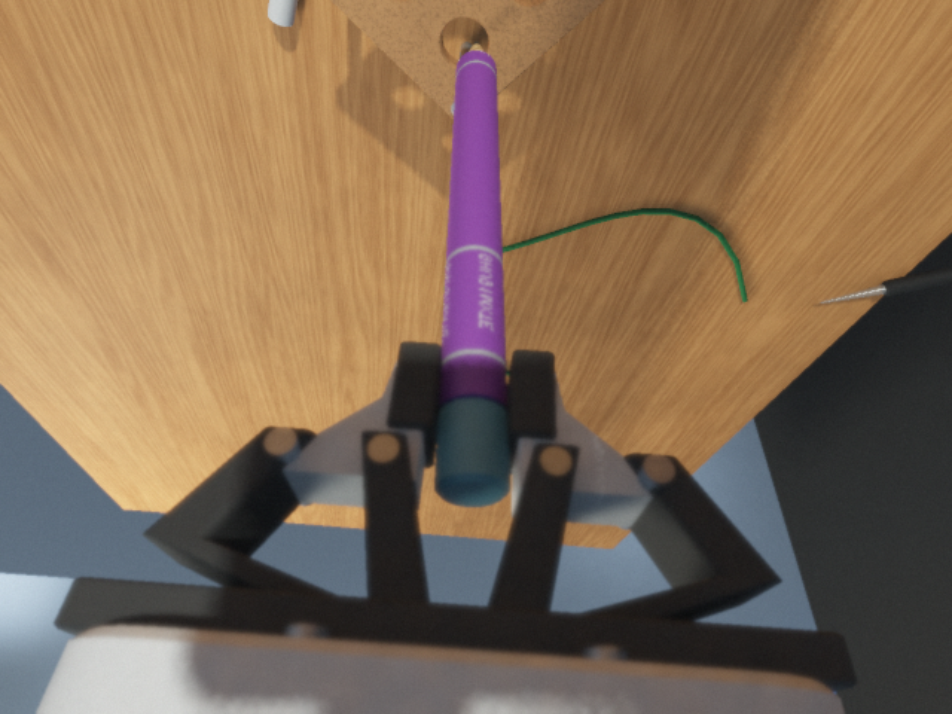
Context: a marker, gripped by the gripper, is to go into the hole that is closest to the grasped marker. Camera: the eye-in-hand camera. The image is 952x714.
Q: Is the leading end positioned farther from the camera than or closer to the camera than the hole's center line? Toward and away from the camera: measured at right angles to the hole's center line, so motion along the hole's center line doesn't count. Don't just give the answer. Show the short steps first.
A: Leading end at [476, 43], hole at [465, 44]
Gap along the axis ≈ 2.0 mm
Pushed straight in, it lands at [476, 40]
Its miss has a component of 5.2 px closer to the camera
Scale that way ≈ 3.3 px/mm
Offset = 5.2 / 3.3 = 1.6 mm
Final answer: Closer
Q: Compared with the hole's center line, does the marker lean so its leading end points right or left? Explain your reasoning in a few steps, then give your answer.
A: Leading end at [476, 43]
50 mm back along its center line: [475, 133]
If it were straight, that would be at [470, 133]
The difference has a component of 5.5 px right
At about 3.84 px/mm, that's 5.5 / 3.84 = 1.4 mm
Its tail end leans asin(1.4 / 50) = 2° that way, so its leading end points left
Final answer: Left
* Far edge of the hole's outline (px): [463, 68]
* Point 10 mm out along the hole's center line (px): [463, 59]
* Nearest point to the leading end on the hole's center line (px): [464, 47]
